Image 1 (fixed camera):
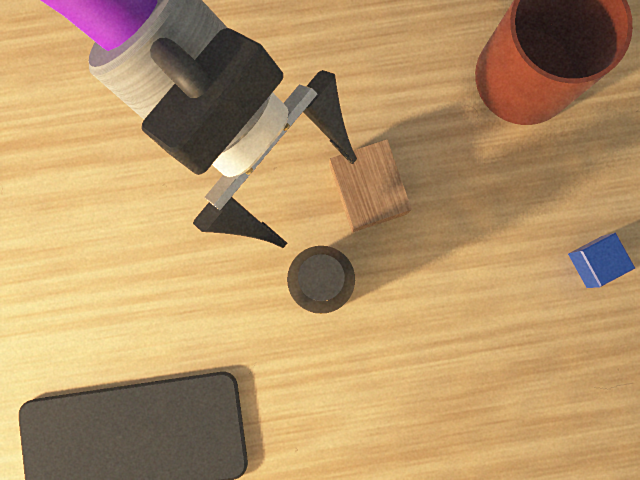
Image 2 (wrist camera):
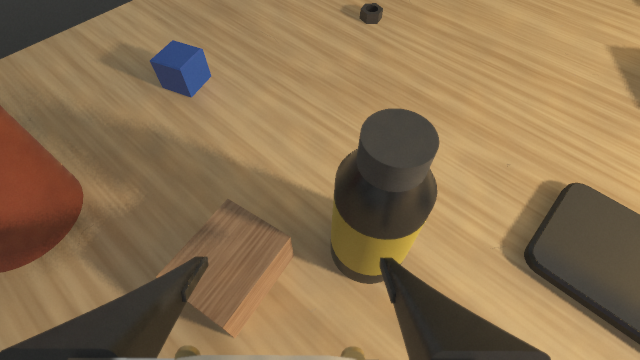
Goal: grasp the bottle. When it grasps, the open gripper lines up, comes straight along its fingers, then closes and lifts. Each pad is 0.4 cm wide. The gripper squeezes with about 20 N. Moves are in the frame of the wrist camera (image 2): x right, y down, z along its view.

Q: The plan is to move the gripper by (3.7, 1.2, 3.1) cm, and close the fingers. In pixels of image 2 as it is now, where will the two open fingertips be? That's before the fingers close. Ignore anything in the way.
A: (305, 270) and (445, 271)

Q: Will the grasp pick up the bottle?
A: No.

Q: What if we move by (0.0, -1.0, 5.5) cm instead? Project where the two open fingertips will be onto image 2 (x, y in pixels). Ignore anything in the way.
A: (240, 218) and (362, 219)

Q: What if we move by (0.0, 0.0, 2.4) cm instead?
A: (225, 248) and (370, 249)
